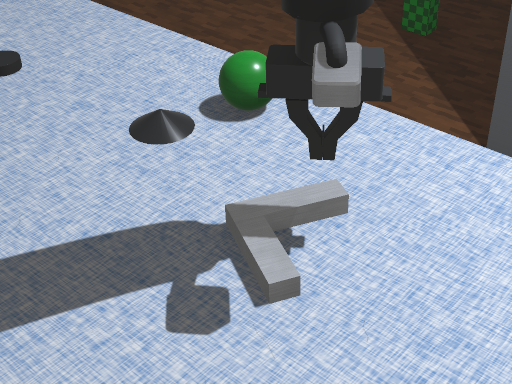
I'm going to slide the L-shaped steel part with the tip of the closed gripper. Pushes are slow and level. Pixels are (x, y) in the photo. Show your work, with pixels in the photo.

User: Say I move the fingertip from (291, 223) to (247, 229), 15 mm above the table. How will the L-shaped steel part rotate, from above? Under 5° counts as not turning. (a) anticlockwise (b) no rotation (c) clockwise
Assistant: Center of mass: (278, 229)
The line of the push goes through the center of mass.
That leaves almost no lever to turn it.
Answer: b
